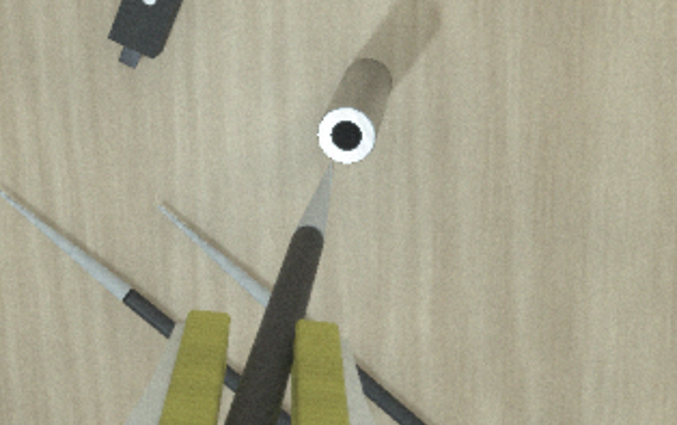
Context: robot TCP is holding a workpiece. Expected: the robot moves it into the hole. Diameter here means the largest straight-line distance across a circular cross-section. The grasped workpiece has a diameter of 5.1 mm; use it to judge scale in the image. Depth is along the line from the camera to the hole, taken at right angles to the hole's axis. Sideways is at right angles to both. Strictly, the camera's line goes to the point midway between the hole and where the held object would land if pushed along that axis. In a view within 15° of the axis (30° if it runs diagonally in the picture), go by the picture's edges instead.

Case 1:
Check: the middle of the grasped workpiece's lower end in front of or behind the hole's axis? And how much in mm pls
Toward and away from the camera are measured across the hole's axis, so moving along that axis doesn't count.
In front, 2.4 mm
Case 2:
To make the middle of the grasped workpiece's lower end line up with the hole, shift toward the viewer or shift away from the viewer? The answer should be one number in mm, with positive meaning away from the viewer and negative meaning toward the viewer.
2.4
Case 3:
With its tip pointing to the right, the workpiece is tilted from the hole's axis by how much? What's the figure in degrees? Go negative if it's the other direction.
-1
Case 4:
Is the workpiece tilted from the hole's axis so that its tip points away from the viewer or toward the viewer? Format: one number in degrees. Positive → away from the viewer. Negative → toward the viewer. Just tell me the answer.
5
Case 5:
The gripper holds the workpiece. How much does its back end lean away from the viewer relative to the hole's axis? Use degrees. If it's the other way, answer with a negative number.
-5
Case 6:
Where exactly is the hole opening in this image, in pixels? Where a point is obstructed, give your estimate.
(346, 135)
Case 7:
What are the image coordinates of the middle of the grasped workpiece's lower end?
(331, 164)
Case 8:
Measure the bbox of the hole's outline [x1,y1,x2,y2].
[330, 120, 362, 151]
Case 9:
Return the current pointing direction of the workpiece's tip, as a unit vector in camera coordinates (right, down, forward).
[0.12, -0.15, 0.98]
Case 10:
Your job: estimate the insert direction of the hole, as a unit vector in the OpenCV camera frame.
[0.17, -0.22, 0.96]
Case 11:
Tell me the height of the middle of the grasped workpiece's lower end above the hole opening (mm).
29.0 mm
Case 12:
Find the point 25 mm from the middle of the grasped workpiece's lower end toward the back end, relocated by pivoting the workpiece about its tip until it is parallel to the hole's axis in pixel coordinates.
(314, 207)
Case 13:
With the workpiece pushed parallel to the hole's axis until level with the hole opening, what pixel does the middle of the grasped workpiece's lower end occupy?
(347, 125)
